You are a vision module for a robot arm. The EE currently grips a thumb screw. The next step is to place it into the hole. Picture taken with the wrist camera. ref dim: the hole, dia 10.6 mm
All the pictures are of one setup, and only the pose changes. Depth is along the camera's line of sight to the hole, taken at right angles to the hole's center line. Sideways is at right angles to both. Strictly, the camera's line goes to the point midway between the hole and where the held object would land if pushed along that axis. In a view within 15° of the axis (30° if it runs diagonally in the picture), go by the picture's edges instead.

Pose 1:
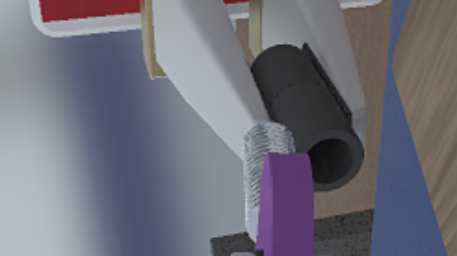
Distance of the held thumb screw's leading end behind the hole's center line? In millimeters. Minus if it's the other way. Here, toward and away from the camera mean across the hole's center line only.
-11.5
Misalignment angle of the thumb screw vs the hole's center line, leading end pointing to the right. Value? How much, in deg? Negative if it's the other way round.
10
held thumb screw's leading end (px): [268, 142]

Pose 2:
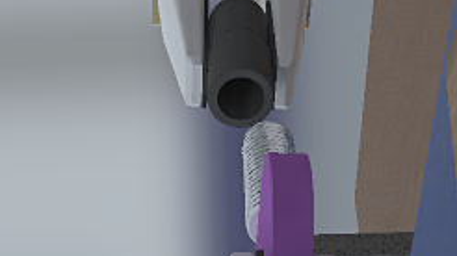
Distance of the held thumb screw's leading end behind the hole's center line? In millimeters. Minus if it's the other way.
-5.1
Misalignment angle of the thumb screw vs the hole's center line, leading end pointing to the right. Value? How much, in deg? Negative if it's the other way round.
0
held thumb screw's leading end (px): [268, 142]

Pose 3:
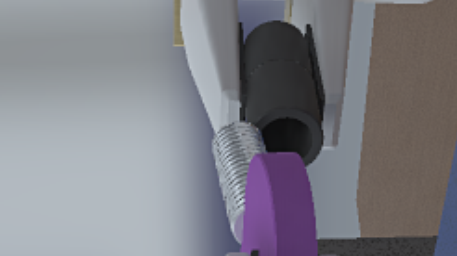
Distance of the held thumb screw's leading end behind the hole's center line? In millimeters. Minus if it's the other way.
-1.6
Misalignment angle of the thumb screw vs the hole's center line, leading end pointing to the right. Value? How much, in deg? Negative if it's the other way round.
-7
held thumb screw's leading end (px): [236, 142]

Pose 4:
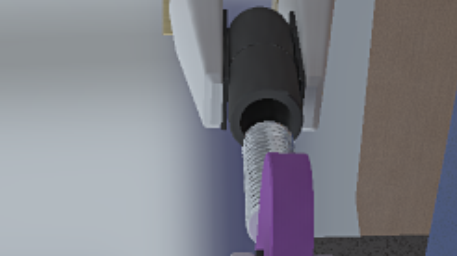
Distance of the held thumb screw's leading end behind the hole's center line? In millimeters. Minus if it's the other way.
0.0
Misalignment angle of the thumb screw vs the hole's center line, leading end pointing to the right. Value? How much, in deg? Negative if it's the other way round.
0
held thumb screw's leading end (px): [268, 142]

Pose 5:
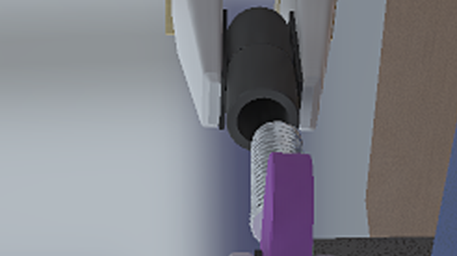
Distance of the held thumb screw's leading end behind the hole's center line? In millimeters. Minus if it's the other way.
-0.1
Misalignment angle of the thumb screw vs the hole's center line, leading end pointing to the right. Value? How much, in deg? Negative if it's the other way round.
1
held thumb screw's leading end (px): [276, 143]
